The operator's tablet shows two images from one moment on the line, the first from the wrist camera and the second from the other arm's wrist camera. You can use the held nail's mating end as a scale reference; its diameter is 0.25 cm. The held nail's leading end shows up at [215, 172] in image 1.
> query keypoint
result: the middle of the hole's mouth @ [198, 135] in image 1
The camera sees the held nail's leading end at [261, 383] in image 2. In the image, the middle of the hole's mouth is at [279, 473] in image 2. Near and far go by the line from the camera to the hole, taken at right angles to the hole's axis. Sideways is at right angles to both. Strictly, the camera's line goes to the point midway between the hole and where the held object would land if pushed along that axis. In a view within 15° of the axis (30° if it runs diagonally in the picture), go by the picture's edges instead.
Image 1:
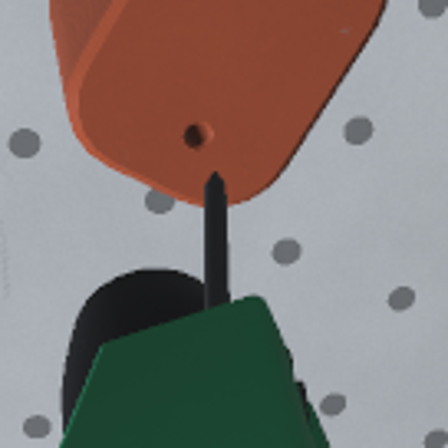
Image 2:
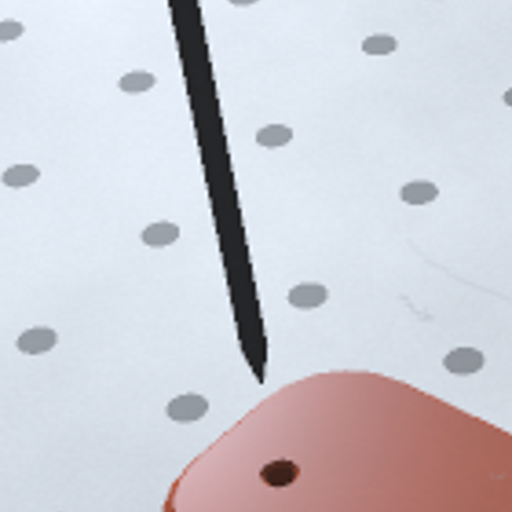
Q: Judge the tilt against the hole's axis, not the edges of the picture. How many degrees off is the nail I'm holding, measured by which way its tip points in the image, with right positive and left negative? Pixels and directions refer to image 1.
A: 10°
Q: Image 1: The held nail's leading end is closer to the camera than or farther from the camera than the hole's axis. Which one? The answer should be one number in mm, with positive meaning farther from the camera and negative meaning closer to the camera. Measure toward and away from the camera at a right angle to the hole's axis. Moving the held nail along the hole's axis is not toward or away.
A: 0
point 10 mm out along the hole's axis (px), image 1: [212, 167]
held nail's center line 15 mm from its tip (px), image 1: [216, 236]
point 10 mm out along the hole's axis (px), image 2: [264, 395]
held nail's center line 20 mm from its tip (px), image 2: [221, 185]
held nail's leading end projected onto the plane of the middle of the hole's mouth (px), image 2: [280, 473]
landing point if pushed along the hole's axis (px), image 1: [198, 135]
